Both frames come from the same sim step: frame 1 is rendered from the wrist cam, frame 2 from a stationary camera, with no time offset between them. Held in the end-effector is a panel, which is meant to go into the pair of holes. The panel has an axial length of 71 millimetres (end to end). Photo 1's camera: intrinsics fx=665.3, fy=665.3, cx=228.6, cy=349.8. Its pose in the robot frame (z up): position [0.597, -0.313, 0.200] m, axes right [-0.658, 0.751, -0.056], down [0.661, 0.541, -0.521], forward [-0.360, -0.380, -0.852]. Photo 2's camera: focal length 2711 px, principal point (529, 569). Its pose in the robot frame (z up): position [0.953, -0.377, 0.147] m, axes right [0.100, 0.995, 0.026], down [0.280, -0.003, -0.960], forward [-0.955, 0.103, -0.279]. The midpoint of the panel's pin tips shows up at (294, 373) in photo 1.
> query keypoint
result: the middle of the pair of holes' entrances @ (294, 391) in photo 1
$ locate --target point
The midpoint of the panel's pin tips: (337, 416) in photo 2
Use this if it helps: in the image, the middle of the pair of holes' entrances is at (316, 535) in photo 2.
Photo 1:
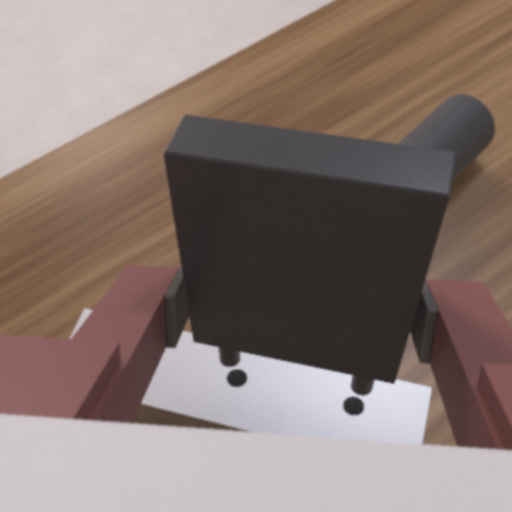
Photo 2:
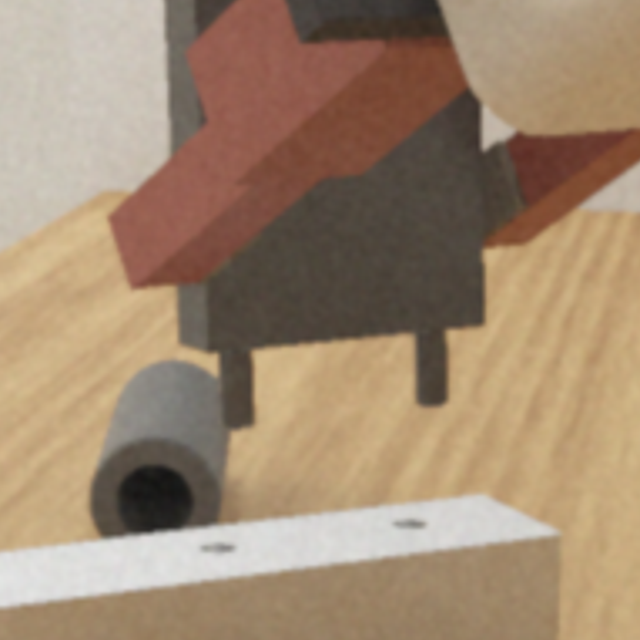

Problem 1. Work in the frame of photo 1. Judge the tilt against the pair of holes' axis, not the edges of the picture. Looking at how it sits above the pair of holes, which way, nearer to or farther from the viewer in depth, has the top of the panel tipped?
Away from the viewer

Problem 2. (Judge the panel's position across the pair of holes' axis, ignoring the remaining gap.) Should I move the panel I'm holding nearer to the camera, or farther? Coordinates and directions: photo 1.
I should move it farther.

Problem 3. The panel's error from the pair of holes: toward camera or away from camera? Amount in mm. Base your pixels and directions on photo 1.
Toward camera, 5.8 mm.

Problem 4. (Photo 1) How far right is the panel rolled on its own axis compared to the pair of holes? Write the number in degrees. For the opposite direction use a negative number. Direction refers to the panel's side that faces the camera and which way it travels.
1

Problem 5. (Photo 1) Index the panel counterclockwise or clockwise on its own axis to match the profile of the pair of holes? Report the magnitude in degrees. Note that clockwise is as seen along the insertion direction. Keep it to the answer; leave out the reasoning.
1° clockwise

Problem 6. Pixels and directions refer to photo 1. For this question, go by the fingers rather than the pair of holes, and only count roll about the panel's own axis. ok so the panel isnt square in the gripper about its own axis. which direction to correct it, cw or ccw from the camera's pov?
ccw

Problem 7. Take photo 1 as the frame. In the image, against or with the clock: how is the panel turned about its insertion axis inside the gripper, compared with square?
with the clock

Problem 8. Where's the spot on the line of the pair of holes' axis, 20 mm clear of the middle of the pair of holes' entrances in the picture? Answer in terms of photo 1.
(296, 356)

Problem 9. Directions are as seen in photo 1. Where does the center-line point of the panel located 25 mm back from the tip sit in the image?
(298, 314)

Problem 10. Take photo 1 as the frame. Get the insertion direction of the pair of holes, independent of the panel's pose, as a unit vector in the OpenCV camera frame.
[0.06, 0.52, 0.85]

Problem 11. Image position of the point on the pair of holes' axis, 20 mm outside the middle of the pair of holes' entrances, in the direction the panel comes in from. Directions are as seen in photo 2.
(316, 416)

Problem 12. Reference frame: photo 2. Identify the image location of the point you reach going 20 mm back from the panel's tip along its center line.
(333, 291)

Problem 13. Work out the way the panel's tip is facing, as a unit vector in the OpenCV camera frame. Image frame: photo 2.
[0.01, 0.97, 0.23]

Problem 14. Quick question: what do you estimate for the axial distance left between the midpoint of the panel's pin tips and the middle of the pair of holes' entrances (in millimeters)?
21.2

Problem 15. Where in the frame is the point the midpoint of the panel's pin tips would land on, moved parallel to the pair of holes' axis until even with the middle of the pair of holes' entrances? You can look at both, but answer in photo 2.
(336, 543)

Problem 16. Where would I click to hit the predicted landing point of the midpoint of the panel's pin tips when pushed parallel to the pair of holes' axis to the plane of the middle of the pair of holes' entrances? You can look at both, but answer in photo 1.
(292, 409)

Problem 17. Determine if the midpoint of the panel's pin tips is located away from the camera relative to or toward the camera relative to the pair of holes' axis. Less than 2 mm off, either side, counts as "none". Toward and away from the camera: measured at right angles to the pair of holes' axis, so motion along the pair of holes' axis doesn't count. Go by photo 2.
toward

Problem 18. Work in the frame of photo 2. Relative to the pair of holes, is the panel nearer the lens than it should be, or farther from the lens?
Nearer
